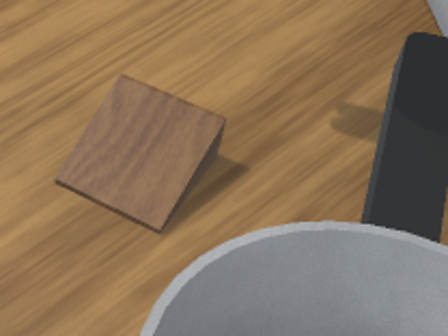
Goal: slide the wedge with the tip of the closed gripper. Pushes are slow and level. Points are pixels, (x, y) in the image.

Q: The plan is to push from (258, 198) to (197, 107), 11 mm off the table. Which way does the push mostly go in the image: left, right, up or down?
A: up

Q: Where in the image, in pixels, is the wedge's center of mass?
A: (146, 147)

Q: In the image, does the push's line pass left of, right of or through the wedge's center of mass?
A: Right of it

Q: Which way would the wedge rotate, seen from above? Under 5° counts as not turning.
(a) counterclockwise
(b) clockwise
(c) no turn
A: a
